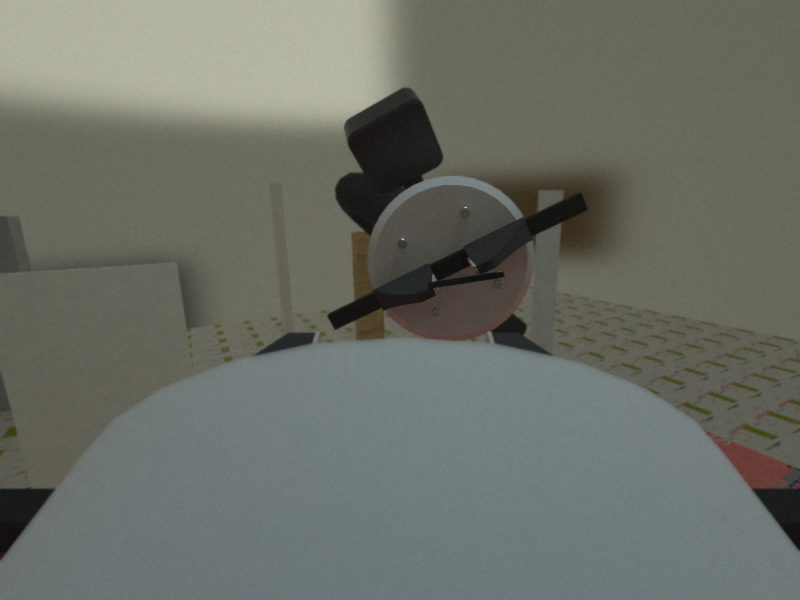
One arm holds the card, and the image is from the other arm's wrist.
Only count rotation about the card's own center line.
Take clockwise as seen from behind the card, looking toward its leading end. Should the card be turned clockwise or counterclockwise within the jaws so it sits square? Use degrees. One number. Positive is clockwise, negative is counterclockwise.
17
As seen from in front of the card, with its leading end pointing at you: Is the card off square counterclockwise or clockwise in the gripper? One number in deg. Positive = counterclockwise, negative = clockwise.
-17
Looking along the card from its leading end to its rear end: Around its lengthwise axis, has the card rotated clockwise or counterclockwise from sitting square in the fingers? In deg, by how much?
clockwise, 17 degrees
